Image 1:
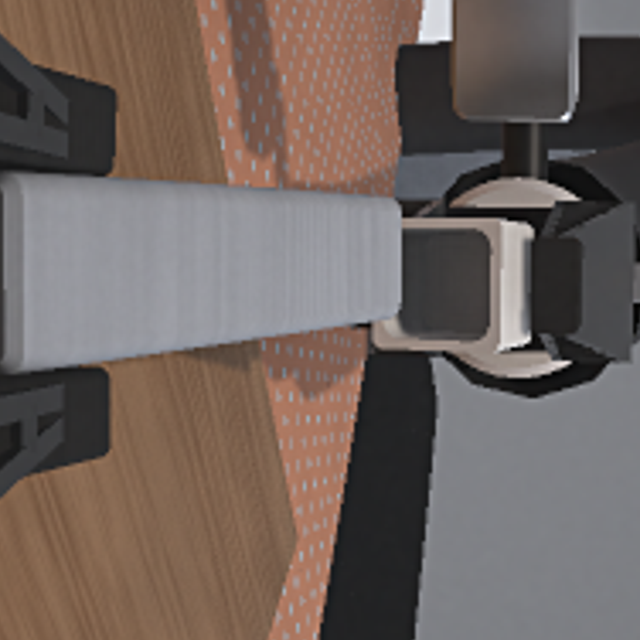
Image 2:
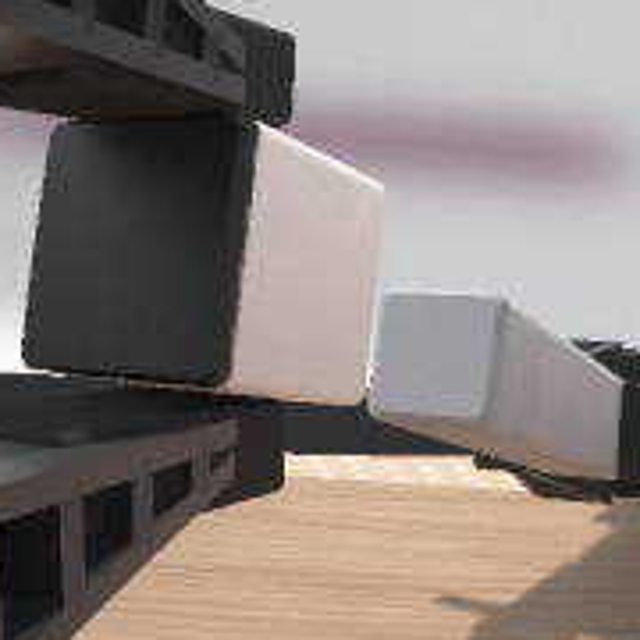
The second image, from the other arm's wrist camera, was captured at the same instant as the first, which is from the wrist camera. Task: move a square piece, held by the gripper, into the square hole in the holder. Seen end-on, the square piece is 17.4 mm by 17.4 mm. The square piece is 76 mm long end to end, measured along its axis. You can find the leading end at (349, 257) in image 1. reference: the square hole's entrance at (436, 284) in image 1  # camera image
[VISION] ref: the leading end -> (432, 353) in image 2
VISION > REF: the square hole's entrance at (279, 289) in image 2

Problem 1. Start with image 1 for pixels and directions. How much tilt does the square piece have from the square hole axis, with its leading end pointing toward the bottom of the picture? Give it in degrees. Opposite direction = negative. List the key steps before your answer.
Leading end at (349, 257)
50 mm back along its center line: (130, 265)
If it were straight, that would be at (166, 252)
The difference has a component of 12.3 px toward the bottom of the picture
At about 9.51 px/mm, that's 12.3 / 9.51 = 1.3 mm
Its tail end leans asin(1.3 / 50) = 1° that way, so its leading end points toward the top of the picture
Answer: -1
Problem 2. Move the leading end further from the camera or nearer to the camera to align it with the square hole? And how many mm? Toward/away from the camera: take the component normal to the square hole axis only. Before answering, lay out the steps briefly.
Image 1: leading end at (349, 257), square hole at (436, 284)
Image 2: leading end at (432, 353), square hole at (279, 289)
Let g be the gap along the axis, d the offset away from image 1's camera, and s the offset downward in image 1
s ≈ -4.2 mm
In image 1 it looks 12.3 mm out along the axis: 0.31 g + 0.95 d + 0.03 s = 12.3
In image 2 it looks 20.4 mm out along the axis: 0.55 g + 0.15 d - 0.82 s = 20.4
Solving: g = 29.9 mm, d = 3.3 mm
Answer: 3.3 mm nearer
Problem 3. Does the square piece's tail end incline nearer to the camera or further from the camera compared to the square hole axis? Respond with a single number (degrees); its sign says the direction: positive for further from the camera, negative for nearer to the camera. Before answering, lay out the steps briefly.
If it were straight, the square piece would be seen about 22° from end-on
It's seen about 28° from end-on
Its tail end leans 28 - 22 = 6° further from the camera, so its leading end points nearer to the camera
Answer: 6
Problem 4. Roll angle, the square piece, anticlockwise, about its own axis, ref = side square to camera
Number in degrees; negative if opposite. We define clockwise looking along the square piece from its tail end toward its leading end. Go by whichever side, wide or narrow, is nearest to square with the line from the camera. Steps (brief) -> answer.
Across its leading end, its midline runs from (349, 309) to (350, 205)
Square to the camera, that would run from (351, 309) to (348, 205)
So it's rolled about 2° clockwise
Answer: -2
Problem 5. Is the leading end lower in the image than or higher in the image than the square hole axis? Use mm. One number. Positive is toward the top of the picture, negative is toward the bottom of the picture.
4.2
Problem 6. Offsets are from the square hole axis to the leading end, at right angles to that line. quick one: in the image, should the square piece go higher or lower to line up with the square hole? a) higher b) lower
b
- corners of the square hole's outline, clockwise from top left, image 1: (384, 227), (491, 228), (489, 342), (382, 338)
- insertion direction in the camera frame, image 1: [0.38, -0.02, 0.92]
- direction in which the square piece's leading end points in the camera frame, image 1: [0.46, -0.05, 0.88]
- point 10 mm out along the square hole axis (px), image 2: (326, 302)
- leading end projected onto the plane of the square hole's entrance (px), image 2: (309, 324)
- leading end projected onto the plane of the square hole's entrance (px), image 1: (417, 259)
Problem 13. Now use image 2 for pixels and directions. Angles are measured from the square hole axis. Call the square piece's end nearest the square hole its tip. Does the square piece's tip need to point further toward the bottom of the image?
Yes
